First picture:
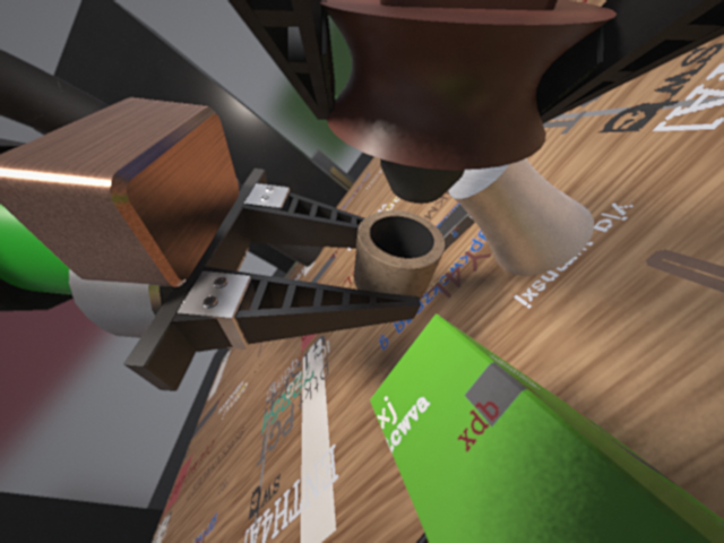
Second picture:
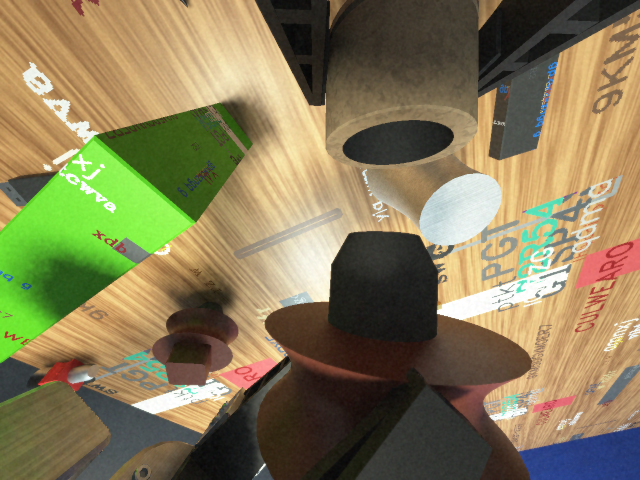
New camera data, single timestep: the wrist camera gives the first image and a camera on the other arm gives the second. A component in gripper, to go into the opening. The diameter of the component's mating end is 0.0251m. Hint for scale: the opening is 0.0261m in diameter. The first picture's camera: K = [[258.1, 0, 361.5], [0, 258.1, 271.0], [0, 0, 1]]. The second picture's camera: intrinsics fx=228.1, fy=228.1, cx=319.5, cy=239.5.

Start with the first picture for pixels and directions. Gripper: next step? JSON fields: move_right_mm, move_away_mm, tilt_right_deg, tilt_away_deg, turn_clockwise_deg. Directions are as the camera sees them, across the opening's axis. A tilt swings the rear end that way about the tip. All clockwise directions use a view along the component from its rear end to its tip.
{"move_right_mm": -0.7, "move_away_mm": 2.5, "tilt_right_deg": 3, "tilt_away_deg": 4, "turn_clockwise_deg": 0}
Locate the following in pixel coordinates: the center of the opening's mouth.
(401, 235)
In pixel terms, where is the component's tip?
(416, 187)
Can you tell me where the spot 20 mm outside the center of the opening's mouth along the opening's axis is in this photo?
(414, 189)
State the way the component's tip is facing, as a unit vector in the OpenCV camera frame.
[-0.02, 0.63, 0.78]
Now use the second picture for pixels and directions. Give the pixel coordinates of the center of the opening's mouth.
(394, 147)
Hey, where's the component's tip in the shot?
(382, 235)
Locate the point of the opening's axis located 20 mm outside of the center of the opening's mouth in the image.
(393, 226)
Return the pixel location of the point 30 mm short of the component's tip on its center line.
(377, 359)
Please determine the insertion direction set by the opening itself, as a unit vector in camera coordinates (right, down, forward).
[0.01, -1.00, 0.01]
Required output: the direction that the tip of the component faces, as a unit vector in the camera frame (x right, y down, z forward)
[0.06, -0.99, 0.08]
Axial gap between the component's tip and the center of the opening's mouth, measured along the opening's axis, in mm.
22.3 mm
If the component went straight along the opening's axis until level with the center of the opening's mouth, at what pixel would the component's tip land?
(383, 147)
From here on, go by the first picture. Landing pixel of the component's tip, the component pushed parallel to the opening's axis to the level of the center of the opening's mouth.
(402, 239)
